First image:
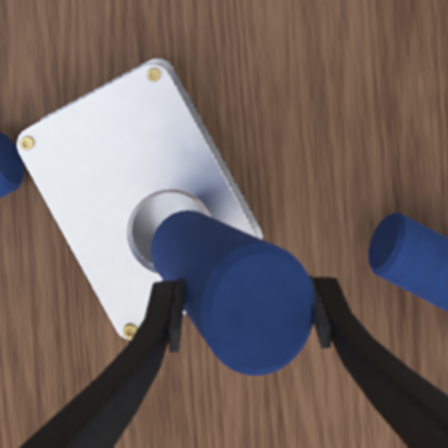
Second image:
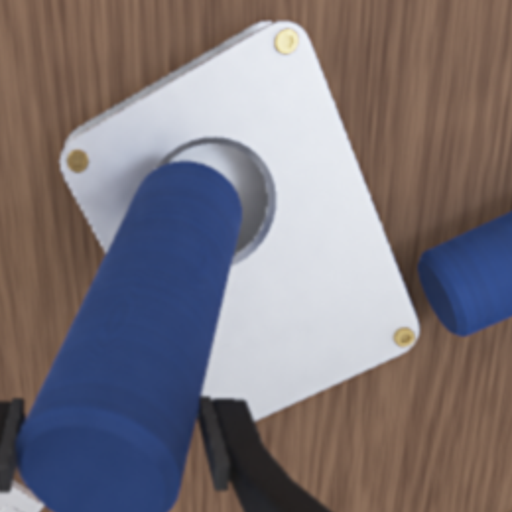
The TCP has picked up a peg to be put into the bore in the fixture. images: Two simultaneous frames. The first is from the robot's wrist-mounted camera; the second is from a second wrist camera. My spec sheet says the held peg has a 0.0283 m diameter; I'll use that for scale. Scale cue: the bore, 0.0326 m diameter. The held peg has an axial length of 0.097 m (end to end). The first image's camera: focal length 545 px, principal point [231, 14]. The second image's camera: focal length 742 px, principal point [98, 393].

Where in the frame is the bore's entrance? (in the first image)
[170, 232]
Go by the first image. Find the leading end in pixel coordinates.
[185, 246]
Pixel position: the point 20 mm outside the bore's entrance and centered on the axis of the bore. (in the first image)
[165, 253]
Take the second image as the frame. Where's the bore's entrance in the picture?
[209, 206]
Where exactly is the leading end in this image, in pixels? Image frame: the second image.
[187, 210]
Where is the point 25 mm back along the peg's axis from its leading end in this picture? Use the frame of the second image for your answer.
[170, 258]
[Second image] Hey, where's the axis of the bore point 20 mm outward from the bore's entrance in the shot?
[219, 223]
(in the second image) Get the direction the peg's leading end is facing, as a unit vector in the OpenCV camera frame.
[0.25, -0.63, 0.73]
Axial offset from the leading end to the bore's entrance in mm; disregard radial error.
10.9 mm
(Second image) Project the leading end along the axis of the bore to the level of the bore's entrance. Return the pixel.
[183, 201]
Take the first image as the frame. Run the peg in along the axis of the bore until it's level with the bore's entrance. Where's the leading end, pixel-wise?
[187, 235]
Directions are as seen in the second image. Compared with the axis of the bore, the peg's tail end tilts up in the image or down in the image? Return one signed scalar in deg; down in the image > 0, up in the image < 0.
15
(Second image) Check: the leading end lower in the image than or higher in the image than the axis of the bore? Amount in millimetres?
1.3 mm higher
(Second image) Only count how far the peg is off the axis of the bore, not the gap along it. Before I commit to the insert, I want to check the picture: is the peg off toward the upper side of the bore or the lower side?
It's off toward the upper side in the picture.
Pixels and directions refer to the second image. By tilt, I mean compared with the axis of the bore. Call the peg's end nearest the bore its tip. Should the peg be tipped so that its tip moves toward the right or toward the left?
Its tip should move toward the left.
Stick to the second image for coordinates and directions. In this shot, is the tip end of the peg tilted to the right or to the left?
It's tilted to the right.
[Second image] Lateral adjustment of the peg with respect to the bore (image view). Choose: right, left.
Right
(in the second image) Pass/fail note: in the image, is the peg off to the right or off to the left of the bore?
Off to the left
